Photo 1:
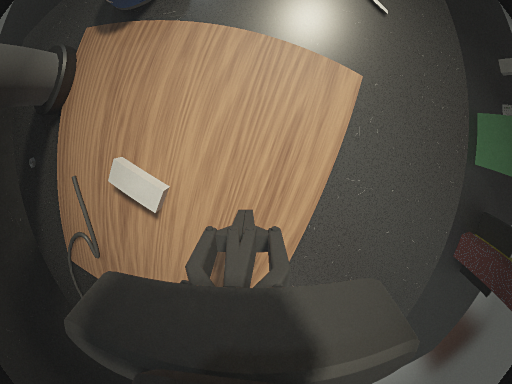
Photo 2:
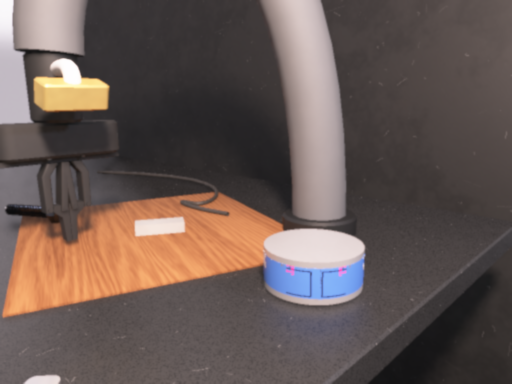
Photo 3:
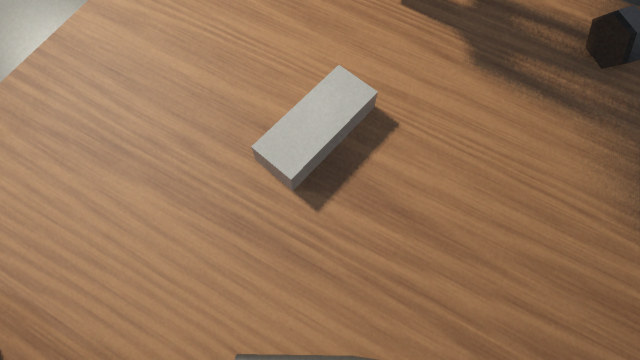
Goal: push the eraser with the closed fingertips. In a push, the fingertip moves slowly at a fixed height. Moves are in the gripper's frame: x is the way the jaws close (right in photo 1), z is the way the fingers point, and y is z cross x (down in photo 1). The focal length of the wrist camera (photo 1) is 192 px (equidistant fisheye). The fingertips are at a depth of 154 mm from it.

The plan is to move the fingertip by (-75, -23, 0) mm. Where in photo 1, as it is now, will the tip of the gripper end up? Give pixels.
(157, 190)

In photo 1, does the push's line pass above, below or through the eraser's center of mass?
Through it

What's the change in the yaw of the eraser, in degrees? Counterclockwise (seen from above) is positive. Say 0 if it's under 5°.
0

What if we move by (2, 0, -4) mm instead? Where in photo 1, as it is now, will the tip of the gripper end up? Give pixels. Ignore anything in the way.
(247, 218)
